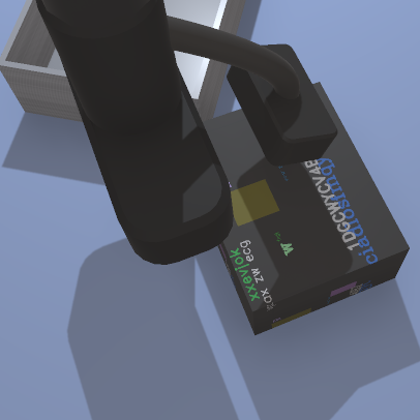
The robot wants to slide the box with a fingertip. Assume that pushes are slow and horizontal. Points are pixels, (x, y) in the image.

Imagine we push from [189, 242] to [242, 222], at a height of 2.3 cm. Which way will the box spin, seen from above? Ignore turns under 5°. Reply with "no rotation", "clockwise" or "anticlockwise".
no rotation
